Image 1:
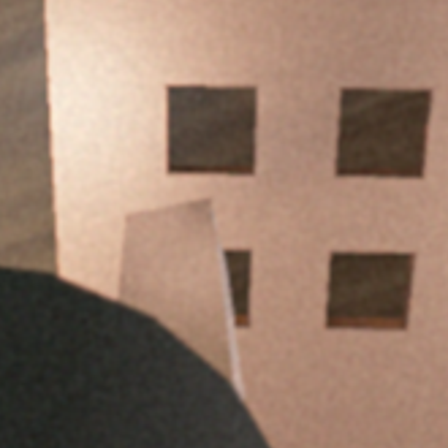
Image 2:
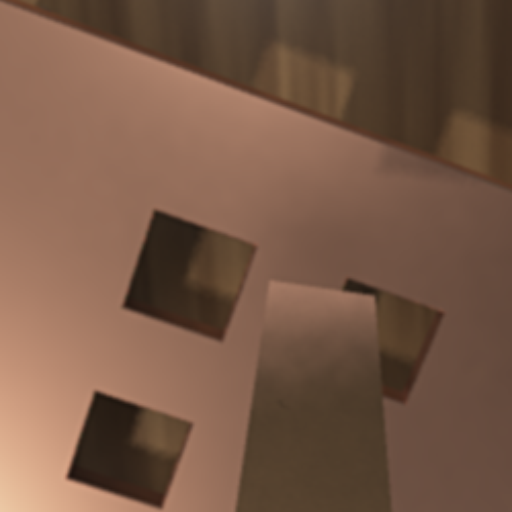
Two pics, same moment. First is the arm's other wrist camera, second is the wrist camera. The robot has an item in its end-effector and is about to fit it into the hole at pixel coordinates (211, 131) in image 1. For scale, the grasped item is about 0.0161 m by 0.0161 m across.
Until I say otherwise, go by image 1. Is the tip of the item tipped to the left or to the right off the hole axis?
Left

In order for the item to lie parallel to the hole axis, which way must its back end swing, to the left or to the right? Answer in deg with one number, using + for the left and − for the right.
4

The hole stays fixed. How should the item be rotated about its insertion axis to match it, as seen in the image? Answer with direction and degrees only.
clockwise 12 degrees

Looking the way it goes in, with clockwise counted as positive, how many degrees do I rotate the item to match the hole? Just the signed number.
+12

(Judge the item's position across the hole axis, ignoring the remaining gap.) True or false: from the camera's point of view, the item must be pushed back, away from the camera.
False

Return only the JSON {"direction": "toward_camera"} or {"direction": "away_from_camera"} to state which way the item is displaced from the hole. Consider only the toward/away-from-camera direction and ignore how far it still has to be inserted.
{"direction": "away_from_camera"}

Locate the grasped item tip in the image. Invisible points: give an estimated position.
[177, 243]

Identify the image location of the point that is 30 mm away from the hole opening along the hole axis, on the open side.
[207, 173]

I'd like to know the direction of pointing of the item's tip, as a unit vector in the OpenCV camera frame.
[-0.03, -0.43, 0.90]

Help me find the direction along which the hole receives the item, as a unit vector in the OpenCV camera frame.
[0.03, -0.41, 0.91]

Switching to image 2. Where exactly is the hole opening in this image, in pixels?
[377, 342]

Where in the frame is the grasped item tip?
[314, 335]

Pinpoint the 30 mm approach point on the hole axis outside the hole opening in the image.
[390, 404]

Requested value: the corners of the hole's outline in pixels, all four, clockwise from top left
[347, 278], [444, 313], [405, 404], [310, 371]

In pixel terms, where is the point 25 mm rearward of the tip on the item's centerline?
[311, 402]

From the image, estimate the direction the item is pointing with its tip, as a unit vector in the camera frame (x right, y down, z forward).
[0.03, -0.43, 0.90]

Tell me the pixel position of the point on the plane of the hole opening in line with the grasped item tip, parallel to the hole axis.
[310, 286]

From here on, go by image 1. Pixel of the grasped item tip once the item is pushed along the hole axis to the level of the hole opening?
[183, 199]

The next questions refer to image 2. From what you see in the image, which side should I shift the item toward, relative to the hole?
The right

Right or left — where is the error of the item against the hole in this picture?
Left
